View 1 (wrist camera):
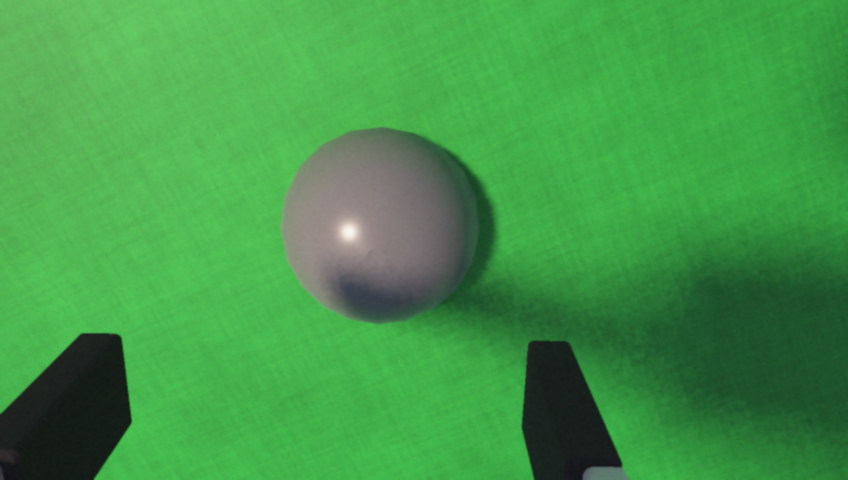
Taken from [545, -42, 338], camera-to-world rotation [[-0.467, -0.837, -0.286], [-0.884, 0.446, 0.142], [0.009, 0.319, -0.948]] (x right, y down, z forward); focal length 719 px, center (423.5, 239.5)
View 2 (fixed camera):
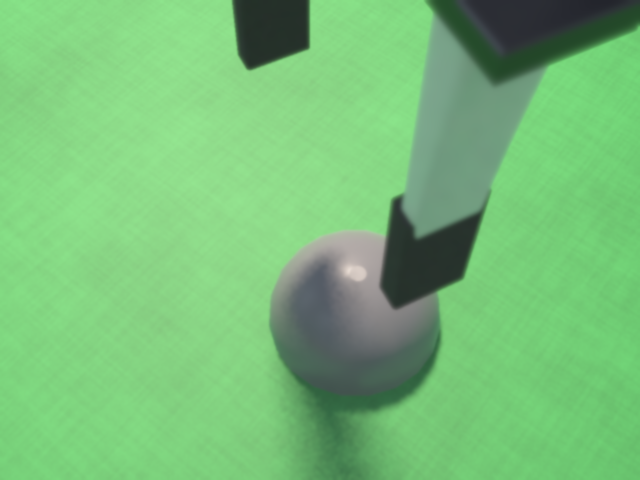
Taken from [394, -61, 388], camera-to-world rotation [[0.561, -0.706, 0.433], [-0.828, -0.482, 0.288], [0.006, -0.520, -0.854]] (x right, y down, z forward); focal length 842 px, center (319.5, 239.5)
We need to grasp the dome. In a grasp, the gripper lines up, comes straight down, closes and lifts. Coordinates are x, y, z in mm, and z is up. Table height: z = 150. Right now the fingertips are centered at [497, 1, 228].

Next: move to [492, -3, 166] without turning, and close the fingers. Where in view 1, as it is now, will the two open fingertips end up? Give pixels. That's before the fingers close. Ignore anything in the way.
[245, 266] and [513, 271]

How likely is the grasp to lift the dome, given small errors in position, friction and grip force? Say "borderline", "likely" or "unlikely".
unlikely

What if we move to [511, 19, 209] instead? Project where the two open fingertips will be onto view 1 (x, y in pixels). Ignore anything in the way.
[48, 310] and [398, 316]

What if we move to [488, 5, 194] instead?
[199, 341] and [508, 346]
